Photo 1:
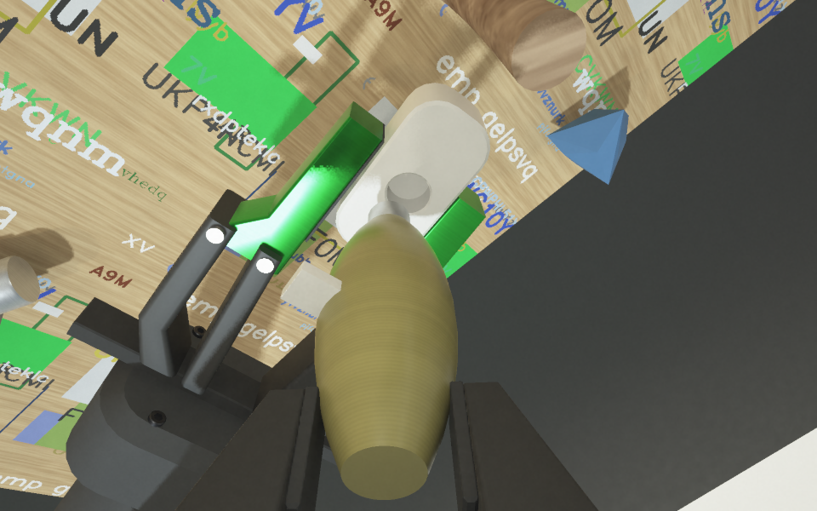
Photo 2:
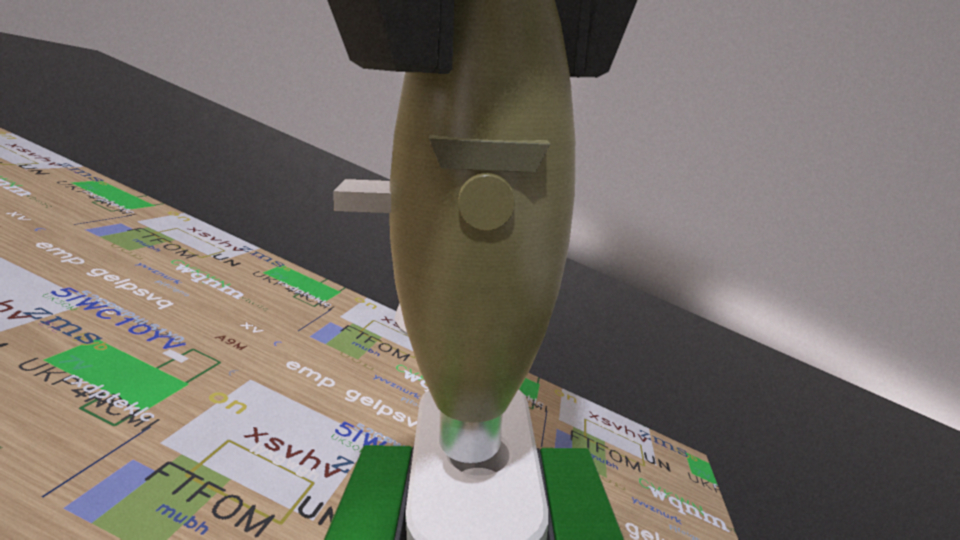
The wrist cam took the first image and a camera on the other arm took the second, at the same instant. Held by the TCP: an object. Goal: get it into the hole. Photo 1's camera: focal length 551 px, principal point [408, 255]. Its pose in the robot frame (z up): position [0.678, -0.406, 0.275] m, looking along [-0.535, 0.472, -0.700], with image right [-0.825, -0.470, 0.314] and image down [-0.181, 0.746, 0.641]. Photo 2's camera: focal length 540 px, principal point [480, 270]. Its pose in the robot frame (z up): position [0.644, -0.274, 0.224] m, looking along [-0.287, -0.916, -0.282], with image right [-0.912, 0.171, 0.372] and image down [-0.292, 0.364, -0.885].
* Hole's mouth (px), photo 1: [408, 194]
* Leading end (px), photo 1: [388, 218]
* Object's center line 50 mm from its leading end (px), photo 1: [386, 362]
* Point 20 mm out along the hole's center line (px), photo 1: [407, 234]
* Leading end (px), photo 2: [469, 442]
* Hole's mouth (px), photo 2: [479, 451]
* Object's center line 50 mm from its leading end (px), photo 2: [484, 139]
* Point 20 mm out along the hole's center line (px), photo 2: [481, 356]
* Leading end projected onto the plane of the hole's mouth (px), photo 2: [469, 473]
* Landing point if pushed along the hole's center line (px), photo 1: [389, 206]
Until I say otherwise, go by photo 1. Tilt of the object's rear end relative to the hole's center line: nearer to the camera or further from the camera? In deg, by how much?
Further, 1 deg
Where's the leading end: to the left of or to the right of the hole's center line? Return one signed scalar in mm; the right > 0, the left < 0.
-4.6
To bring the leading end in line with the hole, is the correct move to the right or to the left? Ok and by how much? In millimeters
Right, 4.6 mm
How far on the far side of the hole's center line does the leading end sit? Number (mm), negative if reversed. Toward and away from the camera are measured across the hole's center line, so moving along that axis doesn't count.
3.5
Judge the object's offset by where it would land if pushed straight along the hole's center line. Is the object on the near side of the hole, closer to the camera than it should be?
No
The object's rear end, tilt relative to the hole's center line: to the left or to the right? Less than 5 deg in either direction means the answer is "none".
none
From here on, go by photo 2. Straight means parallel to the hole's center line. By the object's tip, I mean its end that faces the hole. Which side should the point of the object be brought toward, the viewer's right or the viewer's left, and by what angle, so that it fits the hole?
The viewer's right, 2°
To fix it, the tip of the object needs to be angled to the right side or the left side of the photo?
It needs to be angled to the right side.
